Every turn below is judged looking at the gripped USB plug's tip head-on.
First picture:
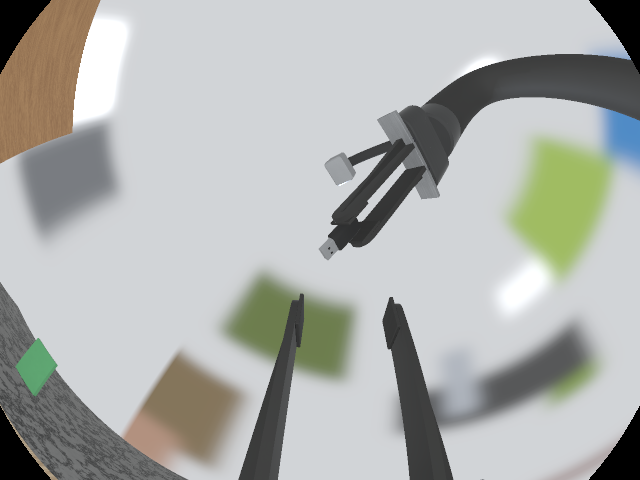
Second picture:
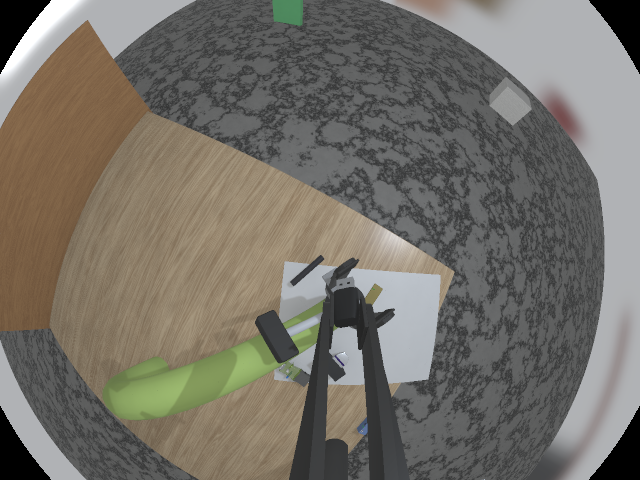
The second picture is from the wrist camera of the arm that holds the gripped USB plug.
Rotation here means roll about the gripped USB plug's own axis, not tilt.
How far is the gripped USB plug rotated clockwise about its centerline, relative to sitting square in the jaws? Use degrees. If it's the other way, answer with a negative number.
+22
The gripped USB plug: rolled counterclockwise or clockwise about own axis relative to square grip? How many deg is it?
22° clockwise
